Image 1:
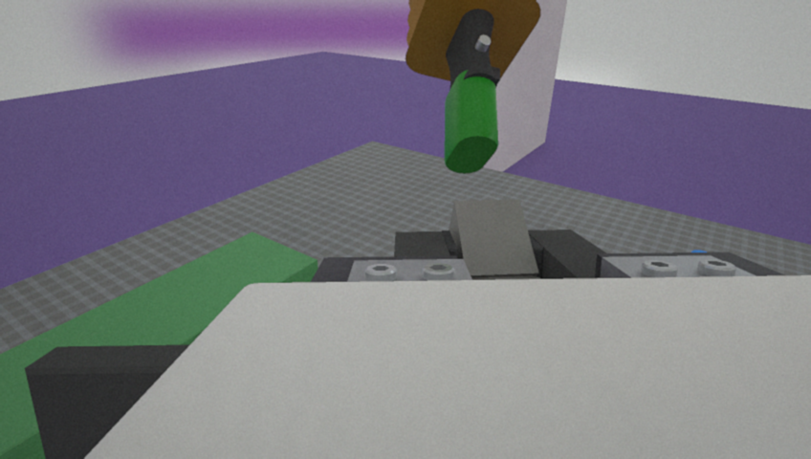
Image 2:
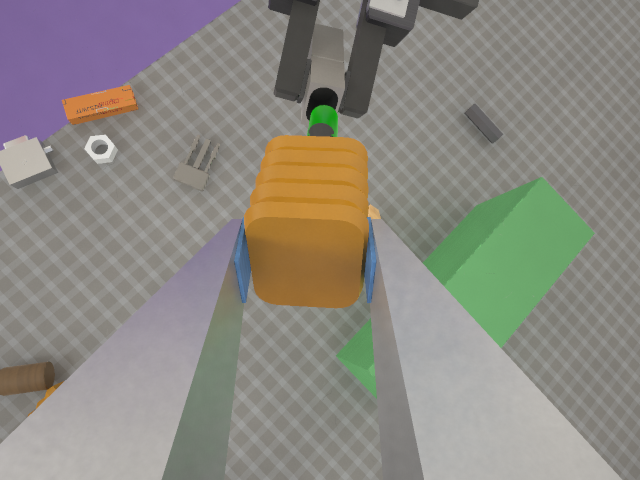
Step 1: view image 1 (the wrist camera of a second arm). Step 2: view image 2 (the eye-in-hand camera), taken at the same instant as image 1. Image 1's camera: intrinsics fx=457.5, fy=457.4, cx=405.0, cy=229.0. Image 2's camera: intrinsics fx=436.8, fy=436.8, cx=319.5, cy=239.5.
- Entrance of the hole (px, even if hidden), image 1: (478, 228)
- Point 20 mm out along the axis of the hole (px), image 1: (467, 171)
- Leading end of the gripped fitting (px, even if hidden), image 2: (324, 126)
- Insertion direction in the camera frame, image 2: [0.02, -0.81, 0.59]
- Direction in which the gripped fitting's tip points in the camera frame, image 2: [0.07, -0.67, 0.74]
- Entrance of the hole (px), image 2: (321, 107)
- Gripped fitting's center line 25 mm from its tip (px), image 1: (469, 85)
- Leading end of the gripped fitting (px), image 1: (470, 156)
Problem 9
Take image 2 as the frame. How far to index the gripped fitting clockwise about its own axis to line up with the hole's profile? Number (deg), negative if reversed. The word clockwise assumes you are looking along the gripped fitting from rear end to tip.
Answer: 13
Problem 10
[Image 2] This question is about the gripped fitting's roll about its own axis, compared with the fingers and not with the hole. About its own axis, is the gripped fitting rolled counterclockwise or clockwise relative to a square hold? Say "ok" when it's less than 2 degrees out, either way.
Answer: ok
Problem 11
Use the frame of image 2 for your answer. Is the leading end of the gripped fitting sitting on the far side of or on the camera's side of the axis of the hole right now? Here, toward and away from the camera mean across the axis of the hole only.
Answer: Camera's side
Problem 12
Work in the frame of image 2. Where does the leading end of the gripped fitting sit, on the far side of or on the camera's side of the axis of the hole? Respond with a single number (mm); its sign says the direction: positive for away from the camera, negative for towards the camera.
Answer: -5.6
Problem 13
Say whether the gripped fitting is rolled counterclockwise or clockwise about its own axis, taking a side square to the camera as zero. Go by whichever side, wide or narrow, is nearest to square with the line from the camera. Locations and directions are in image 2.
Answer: Counterclockwise
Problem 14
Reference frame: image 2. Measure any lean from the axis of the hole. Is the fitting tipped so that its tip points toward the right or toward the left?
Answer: Its tip points toward the right.
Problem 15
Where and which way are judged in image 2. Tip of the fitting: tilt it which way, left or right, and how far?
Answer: 3° to the left
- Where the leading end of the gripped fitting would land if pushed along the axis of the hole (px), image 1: (482, 215)
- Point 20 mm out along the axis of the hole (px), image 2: (321, 135)
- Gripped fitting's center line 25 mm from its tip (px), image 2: (320, 157)
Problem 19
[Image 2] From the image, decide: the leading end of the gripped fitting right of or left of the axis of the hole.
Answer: Right
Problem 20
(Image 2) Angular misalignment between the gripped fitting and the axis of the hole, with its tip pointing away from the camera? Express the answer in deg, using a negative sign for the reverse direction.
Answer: 12
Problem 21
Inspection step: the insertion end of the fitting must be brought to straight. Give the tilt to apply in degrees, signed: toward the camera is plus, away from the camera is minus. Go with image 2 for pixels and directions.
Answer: 12°
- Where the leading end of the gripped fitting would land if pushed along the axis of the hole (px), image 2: (324, 96)
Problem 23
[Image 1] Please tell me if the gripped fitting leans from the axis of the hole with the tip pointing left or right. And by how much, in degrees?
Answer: 8 degrees left
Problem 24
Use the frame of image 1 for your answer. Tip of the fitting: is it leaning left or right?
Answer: Left.
